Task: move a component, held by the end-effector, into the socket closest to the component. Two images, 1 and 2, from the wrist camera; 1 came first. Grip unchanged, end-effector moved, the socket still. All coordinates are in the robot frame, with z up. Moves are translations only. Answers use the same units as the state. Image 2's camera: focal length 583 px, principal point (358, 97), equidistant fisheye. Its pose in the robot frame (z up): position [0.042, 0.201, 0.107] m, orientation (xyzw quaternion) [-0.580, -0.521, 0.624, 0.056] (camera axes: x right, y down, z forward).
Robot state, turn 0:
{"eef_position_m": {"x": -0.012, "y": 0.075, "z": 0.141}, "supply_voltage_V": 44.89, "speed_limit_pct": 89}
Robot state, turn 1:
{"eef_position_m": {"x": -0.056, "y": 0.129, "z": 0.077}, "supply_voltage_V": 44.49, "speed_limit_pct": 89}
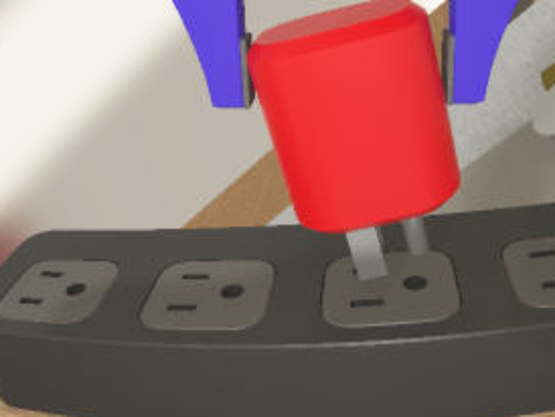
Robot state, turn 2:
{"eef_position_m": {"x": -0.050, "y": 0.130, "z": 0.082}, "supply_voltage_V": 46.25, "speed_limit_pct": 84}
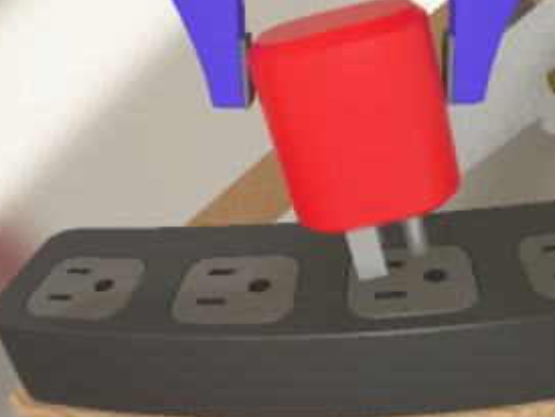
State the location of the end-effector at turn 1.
{"x": -0.056, "y": 0.129, "z": 0.077}

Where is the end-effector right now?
{"x": -0.050, "y": 0.130, "z": 0.082}

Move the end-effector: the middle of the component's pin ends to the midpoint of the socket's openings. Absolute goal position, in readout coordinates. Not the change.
{"x": -0.051, "y": 0.128, "z": 0.074}
